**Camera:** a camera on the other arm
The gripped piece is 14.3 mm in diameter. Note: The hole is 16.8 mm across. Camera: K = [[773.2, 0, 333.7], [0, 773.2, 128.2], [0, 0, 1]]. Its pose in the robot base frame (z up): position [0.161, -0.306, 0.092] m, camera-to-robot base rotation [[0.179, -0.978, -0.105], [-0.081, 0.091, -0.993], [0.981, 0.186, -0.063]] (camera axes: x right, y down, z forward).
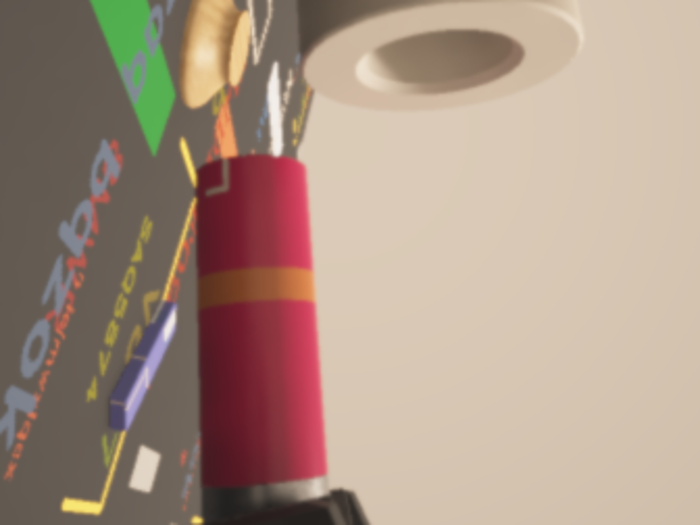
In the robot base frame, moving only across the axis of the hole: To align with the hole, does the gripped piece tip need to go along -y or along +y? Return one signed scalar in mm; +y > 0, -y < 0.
10.8

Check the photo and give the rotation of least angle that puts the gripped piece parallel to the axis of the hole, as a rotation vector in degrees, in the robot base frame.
[0, -1, 2]

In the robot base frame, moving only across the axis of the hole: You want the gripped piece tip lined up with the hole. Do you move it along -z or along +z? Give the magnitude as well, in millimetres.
+z, 22.4 mm

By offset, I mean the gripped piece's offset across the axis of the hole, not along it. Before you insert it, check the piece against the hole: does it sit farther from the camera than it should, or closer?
Farther

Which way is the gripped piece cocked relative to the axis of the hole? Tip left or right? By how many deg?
Left, 1°

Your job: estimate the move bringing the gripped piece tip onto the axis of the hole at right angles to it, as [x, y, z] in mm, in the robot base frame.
[11.2, 10.8, 22.4]

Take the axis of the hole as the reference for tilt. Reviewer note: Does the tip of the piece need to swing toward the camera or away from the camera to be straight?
The tip needs to swing 2° toward the camera.

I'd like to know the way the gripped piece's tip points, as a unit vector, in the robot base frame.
[0.87, -0.42, -0.27]
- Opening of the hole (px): (439, 65)
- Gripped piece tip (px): (251, 169)
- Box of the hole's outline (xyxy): [366, 33, 514, 91]
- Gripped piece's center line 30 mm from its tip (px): (262, 419)
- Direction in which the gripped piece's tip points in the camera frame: [-0.08, -0.94, 0.34]
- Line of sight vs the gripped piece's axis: 73°
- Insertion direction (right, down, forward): [-0.06, -0.95, 0.31]
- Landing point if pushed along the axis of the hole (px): (249, 118)
